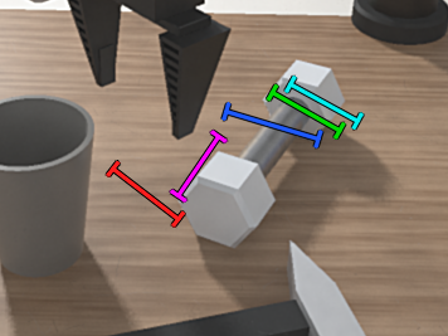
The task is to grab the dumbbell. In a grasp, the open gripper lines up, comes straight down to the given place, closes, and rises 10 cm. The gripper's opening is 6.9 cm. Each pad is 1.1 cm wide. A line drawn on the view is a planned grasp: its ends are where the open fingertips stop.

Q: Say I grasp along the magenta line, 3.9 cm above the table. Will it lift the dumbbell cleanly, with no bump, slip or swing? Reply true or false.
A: false
